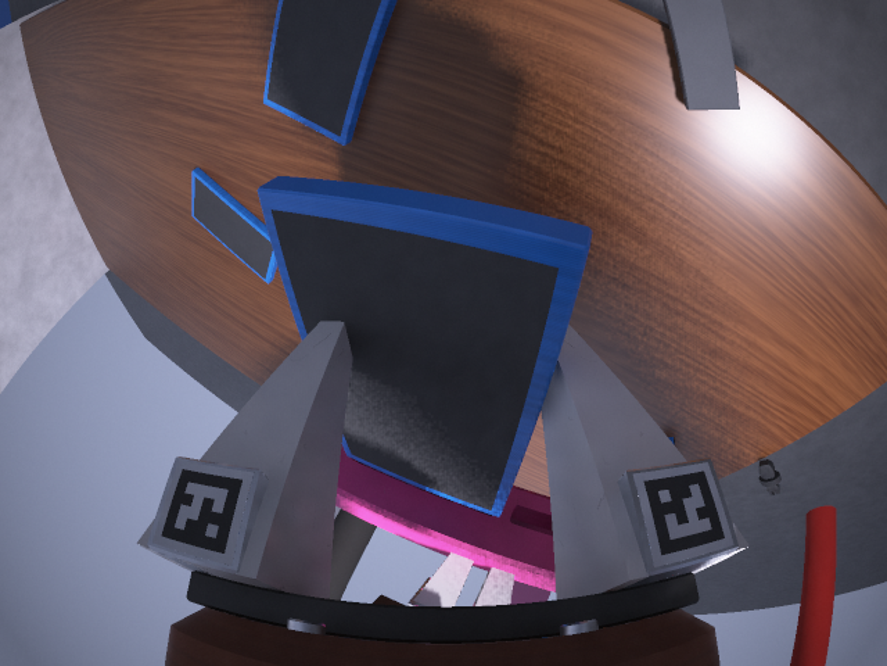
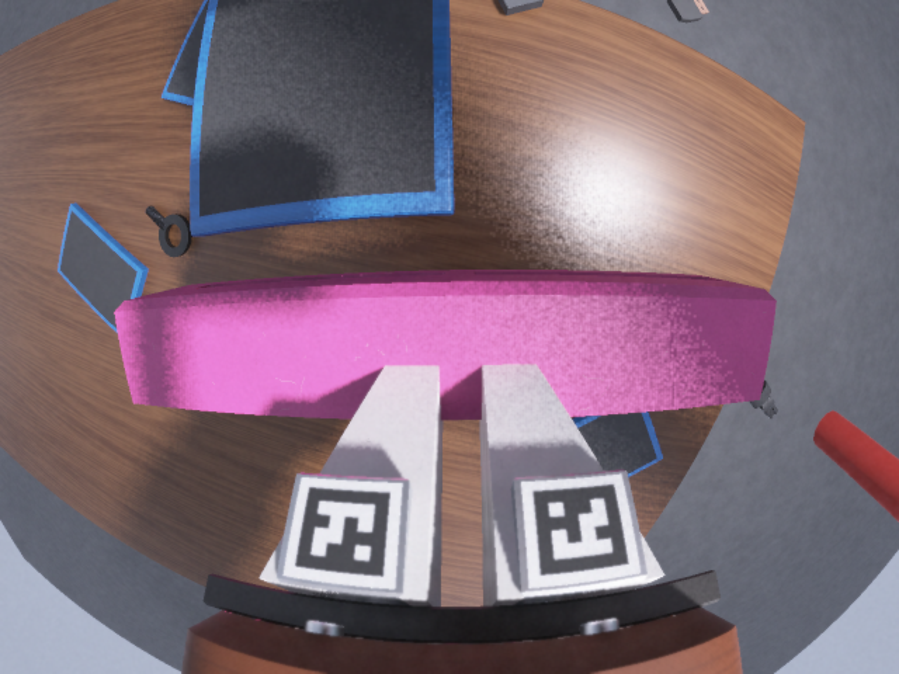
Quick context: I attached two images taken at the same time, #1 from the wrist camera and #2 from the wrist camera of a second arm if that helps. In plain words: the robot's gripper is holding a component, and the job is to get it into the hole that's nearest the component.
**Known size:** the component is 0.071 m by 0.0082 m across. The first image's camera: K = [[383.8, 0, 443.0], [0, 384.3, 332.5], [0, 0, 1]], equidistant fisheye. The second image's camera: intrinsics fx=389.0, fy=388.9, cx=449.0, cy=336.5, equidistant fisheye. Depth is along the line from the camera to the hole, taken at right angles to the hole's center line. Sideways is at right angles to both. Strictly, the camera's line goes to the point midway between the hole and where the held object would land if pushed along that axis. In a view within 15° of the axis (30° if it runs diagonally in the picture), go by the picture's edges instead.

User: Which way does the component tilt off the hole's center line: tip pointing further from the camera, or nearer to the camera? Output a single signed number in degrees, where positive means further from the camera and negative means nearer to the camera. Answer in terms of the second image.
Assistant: 0
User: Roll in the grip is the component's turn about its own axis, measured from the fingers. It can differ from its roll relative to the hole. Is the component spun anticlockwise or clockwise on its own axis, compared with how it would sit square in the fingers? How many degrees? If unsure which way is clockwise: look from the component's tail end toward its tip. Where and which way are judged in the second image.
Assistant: Clockwise, 23°
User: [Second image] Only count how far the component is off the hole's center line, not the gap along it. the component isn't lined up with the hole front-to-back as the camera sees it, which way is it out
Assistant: forward, toward the camera
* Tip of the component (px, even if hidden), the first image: (422, 479)
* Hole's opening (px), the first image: (422, 480)
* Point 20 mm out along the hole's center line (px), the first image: (420, 460)
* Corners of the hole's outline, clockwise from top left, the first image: (359, 443), (500, 498), (493, 517), (350, 459)
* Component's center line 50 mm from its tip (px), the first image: (415, 414)
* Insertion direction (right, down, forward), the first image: [0.00, 0.72, 0.70]
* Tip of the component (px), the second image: (310, 222)
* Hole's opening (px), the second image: (309, 278)
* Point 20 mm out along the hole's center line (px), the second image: (305, 203)
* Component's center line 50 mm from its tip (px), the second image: (314, 42)
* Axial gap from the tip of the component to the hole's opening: 14.5 mm
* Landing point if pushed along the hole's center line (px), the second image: (313, 280)
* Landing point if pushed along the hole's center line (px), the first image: (424, 492)
